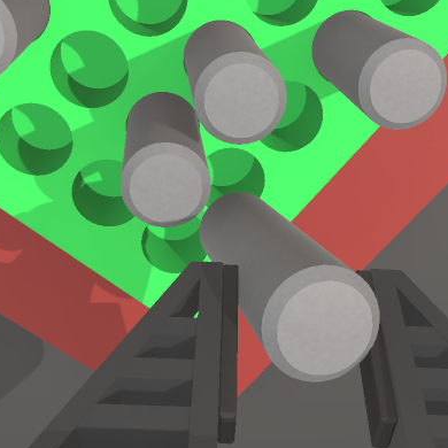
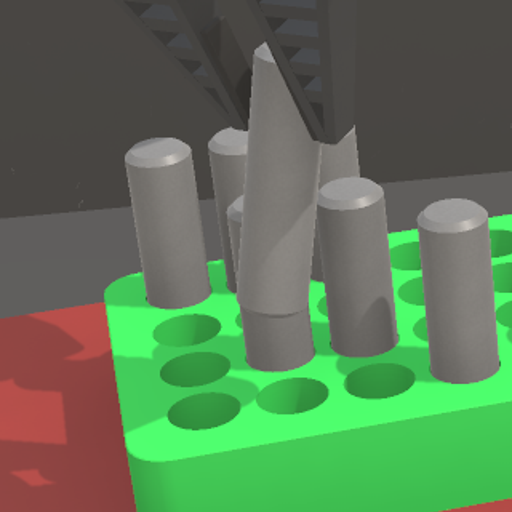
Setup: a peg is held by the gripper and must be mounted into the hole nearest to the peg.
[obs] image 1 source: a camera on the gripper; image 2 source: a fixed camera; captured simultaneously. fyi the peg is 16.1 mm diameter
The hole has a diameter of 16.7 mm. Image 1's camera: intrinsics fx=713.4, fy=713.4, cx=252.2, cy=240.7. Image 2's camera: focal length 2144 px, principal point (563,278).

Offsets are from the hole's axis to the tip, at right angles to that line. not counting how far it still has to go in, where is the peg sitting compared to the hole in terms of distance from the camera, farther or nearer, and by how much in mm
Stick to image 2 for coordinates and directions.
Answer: nearer, 0.7 mm

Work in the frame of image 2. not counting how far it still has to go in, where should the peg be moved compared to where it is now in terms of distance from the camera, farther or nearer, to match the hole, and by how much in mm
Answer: farther, 0.7 mm

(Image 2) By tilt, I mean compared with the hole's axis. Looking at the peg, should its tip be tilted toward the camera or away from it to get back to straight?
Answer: away

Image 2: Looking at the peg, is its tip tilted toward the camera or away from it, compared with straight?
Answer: toward

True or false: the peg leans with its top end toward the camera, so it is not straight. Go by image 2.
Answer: False

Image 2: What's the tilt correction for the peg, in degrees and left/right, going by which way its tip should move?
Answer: 11° right

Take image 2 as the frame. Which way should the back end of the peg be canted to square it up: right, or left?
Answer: It should be canted left.

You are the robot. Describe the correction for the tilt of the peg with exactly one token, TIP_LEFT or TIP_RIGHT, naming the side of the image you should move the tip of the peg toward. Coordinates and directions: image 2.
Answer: TIP_RIGHT

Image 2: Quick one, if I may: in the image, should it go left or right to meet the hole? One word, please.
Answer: right

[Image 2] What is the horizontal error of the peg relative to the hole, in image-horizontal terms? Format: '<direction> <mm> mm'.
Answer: left 2.1 mm
